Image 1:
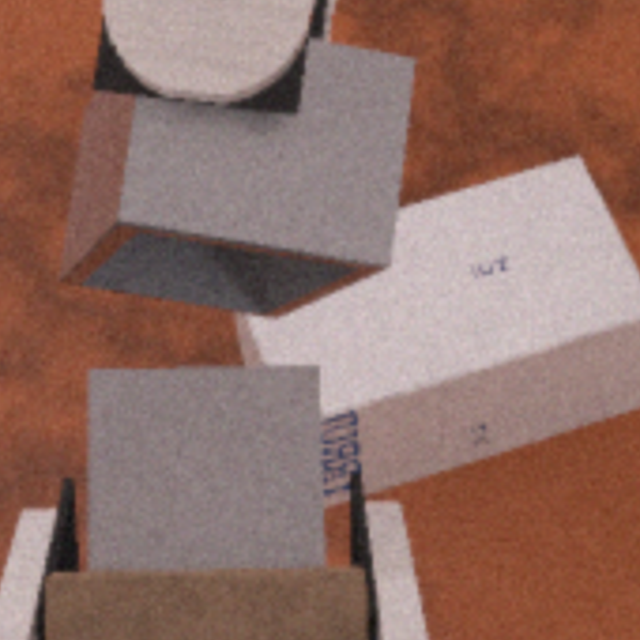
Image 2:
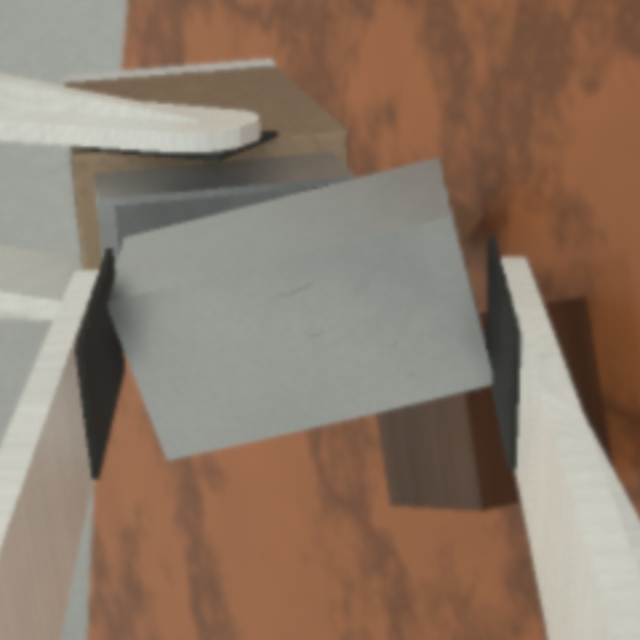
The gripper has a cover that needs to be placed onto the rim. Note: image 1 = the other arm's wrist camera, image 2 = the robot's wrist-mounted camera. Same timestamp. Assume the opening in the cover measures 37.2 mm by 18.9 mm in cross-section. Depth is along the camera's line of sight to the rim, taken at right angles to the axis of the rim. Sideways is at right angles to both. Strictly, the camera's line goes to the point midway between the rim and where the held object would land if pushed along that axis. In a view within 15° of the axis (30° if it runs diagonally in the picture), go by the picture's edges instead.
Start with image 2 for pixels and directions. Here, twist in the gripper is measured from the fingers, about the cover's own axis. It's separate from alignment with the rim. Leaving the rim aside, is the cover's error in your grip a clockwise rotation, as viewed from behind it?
No

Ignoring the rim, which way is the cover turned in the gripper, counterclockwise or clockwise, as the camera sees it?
It's turned counterclockwise in the gripper.

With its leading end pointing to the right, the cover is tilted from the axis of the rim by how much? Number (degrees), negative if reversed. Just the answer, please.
14

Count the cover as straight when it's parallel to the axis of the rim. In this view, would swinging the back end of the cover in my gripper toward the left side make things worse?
Yes

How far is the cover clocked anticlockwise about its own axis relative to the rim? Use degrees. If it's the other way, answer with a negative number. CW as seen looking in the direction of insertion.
14

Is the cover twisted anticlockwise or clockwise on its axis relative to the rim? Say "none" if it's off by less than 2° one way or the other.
anticlockwise

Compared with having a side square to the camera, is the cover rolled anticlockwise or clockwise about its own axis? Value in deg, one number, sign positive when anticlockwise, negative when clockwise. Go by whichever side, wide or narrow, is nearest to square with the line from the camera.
17

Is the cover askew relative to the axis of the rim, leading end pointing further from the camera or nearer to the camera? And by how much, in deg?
3° nearer

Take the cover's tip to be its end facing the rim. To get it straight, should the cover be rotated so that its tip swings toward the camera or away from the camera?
Away from the camera

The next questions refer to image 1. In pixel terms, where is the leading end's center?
(207, 277)

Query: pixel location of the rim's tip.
(211, 432)

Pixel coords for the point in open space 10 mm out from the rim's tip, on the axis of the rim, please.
(210, 321)

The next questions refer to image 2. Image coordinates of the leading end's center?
(304, 276)

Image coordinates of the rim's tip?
(232, 249)

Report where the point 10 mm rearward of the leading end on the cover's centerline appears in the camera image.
(303, 312)

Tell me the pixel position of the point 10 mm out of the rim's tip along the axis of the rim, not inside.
(242, 269)

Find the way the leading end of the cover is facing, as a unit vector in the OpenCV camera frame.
[0.00, -0.34, 0.94]

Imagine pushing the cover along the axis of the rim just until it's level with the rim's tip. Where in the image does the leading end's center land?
(281, 241)

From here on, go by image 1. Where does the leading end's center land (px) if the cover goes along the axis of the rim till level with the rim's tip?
(209, 454)

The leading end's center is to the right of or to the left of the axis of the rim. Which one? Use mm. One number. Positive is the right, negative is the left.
-0.2
